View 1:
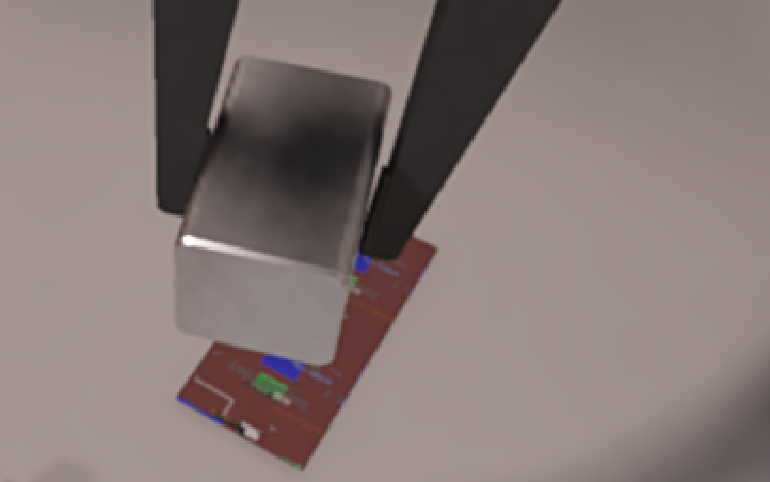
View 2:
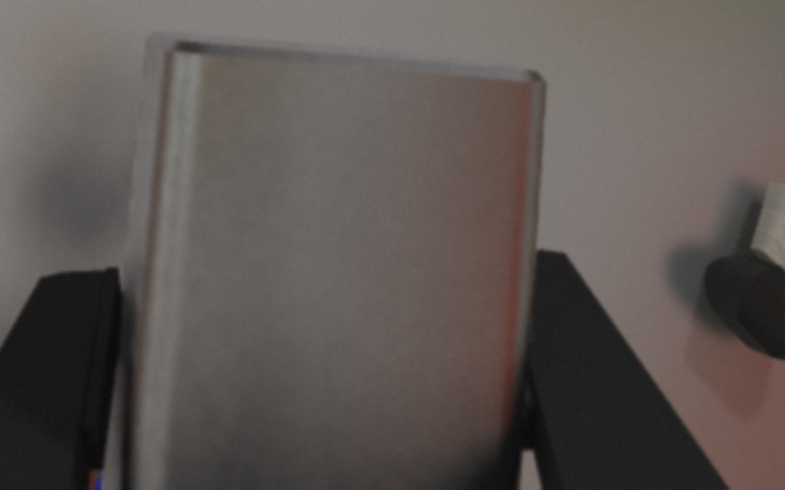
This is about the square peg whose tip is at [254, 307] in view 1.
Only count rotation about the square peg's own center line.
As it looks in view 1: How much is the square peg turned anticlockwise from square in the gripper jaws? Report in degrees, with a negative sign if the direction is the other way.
9.8
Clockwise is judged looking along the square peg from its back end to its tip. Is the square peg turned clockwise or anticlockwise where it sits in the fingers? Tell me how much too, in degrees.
clockwise, 9.8°
